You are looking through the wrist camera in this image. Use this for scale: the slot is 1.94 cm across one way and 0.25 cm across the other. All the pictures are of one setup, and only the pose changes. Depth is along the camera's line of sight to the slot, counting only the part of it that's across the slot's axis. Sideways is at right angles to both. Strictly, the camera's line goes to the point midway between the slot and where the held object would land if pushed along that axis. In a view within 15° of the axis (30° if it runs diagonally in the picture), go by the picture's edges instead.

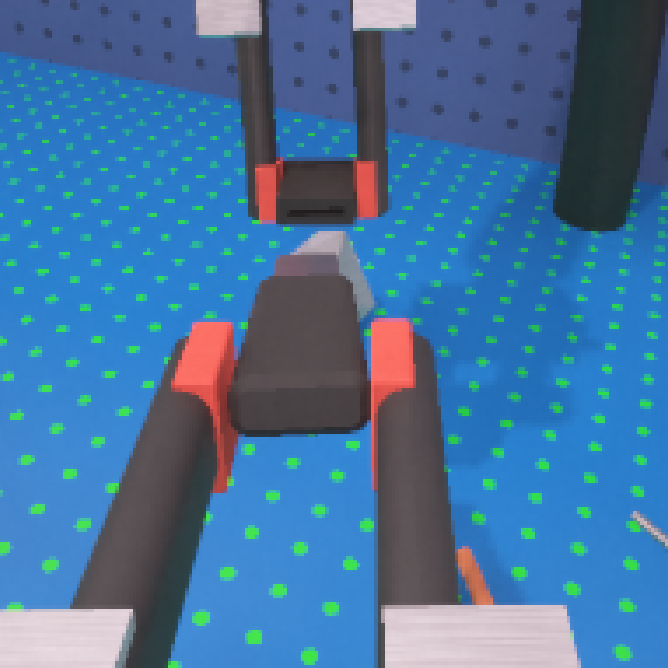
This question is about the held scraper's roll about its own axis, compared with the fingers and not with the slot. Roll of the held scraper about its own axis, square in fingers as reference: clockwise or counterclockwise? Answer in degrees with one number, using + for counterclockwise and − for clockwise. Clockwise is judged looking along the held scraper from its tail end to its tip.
1

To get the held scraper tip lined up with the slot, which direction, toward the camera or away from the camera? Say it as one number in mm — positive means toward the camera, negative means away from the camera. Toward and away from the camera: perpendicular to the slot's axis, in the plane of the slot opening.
3

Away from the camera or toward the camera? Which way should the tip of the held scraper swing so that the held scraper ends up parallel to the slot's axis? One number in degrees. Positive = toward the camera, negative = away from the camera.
16
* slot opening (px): (315, 212)
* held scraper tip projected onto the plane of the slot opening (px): (313, 221)
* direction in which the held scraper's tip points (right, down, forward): [-0.07, -0.18, 0.98]

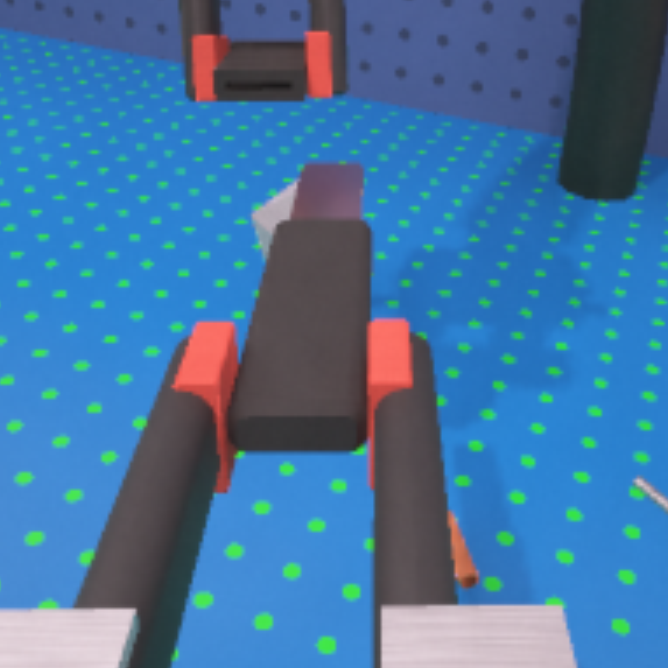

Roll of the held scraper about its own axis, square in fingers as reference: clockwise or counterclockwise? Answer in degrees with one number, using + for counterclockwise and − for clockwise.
0

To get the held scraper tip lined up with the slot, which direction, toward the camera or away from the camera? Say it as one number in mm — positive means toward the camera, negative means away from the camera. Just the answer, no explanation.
14

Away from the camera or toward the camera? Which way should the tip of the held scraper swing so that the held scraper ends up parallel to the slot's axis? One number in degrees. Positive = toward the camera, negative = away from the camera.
0
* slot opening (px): (258, 85)
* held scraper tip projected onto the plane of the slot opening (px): (333, 163)
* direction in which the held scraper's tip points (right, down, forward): [0.00, -0.42, 0.91]

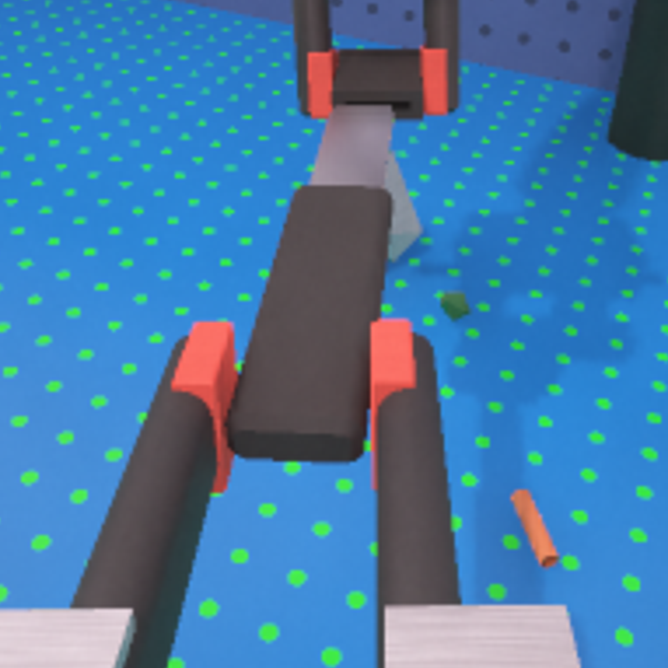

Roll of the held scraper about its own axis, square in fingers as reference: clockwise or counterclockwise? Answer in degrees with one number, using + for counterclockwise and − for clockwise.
0

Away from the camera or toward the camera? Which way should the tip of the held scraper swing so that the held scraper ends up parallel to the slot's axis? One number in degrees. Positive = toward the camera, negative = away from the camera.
-5
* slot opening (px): (376, 106)
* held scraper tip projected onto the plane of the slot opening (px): (363, 105)
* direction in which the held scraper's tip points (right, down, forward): [0.07, -0.56, 0.82]

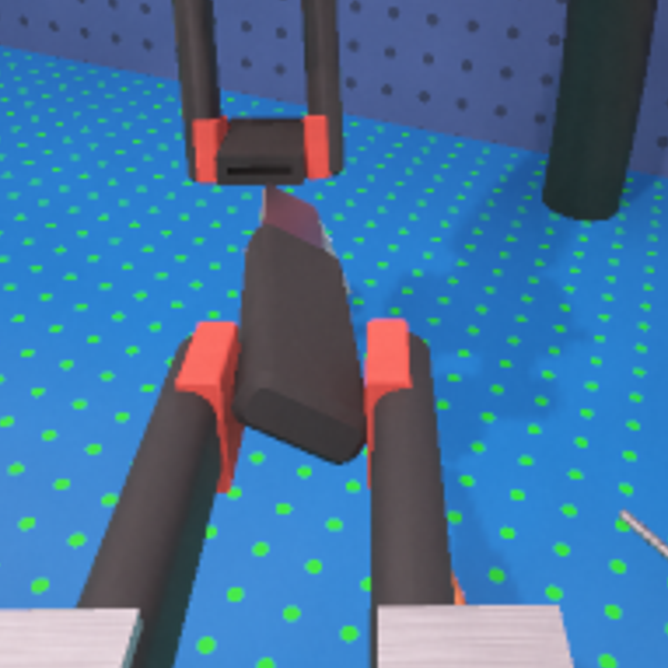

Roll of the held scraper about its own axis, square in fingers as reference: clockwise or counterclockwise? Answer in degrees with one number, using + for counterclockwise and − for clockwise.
-31

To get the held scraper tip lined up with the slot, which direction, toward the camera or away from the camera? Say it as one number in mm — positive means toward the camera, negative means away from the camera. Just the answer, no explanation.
4

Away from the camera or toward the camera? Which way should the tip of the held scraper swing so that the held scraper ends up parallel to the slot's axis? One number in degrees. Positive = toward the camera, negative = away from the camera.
7
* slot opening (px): (259, 170)
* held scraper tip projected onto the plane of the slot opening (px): (290, 194)
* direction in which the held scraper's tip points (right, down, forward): [-0.11, -0.34, 0.93]

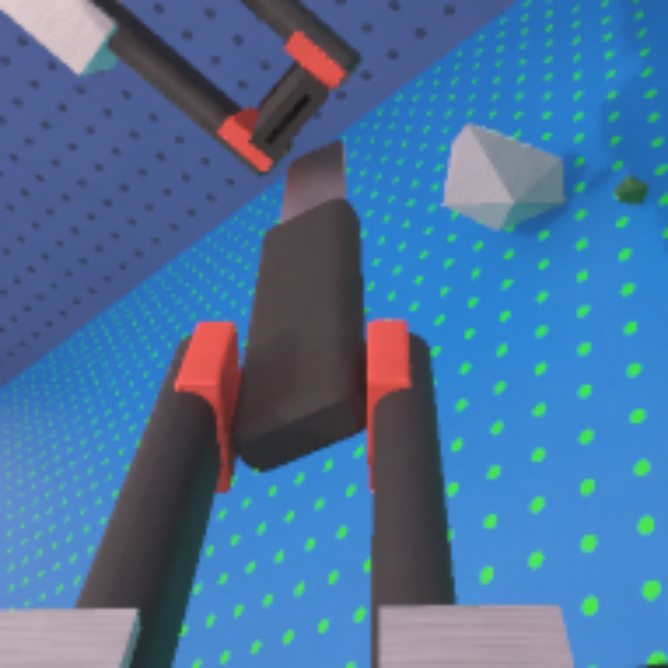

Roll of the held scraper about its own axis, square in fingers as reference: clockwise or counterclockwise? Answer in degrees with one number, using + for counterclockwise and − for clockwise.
26

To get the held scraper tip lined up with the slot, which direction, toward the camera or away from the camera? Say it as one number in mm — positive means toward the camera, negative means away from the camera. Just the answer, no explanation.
6

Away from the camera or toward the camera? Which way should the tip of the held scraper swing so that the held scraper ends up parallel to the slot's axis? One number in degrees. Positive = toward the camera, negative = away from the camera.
-1
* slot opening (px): (287, 119)
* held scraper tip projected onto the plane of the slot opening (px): (316, 147)
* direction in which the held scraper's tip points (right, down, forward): [-0.04, -0.46, 0.89]
